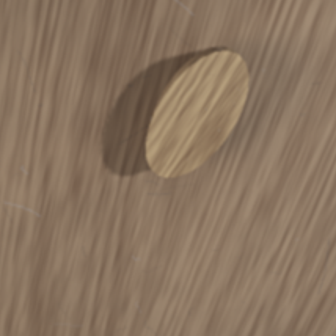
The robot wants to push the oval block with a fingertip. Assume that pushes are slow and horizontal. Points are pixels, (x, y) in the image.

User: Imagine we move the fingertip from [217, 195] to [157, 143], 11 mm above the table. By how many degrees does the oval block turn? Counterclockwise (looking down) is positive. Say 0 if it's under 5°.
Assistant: -39
